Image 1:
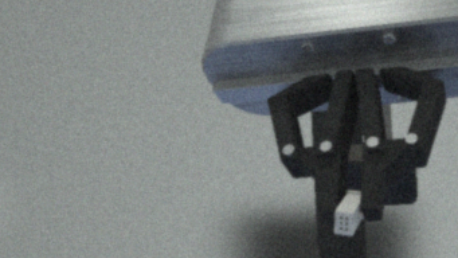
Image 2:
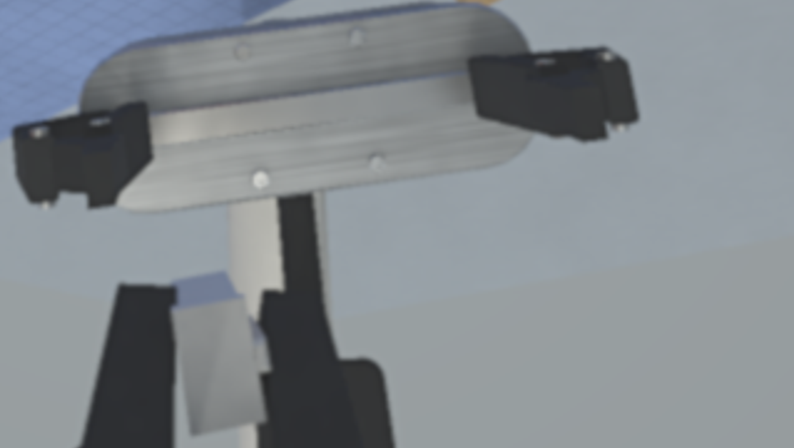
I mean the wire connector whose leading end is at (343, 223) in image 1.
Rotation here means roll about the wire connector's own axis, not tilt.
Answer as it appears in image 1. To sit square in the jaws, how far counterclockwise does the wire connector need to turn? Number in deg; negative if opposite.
12.3
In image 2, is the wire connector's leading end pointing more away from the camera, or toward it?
Away
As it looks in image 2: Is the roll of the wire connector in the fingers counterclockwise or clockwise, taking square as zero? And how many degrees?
Counterclockwise, 12.3 degrees
